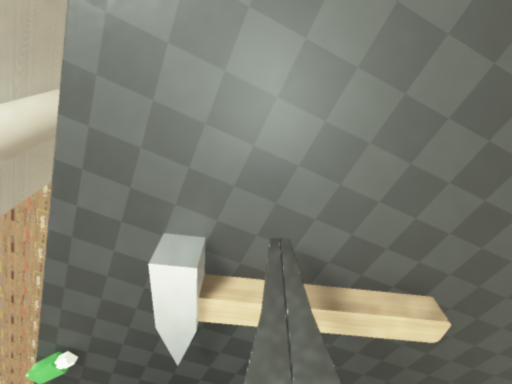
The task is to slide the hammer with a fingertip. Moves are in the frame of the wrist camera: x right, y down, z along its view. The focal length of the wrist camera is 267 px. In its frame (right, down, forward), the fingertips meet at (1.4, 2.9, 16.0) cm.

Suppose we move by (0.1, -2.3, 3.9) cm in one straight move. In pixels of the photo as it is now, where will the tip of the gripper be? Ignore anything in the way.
(276, 200)

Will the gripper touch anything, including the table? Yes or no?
Yes
